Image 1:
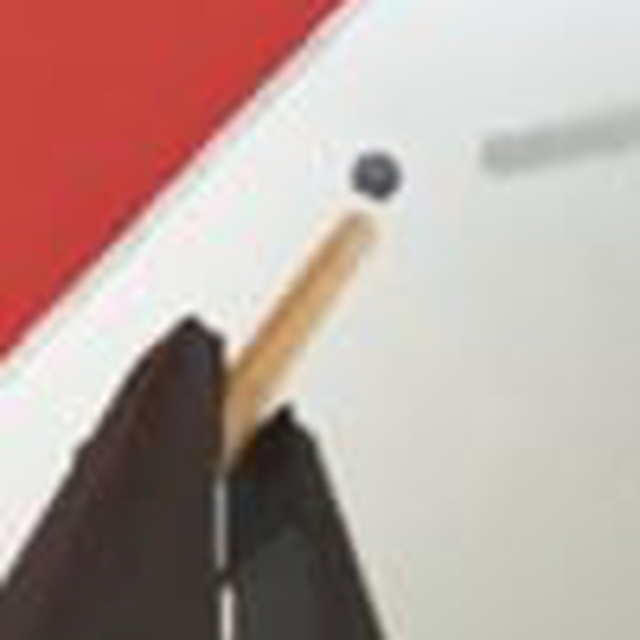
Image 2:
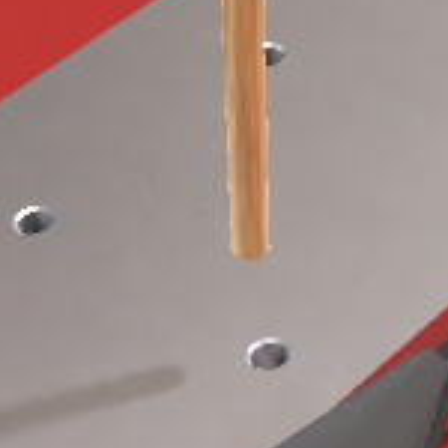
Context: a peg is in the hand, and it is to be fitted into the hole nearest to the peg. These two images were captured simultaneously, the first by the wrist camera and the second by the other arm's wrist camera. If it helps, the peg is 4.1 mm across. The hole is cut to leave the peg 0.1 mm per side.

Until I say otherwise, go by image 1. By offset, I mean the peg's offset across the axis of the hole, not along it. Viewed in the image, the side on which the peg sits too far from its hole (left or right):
Left
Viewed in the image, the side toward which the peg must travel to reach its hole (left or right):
Right
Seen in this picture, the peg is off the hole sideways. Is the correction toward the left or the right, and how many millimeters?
Toward the right, 0.7 mm
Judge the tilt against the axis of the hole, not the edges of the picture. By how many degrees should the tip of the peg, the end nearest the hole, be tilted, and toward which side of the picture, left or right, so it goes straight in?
8° to the left
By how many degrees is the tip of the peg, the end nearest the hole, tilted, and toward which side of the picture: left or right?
8° to the right
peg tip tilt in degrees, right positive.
8
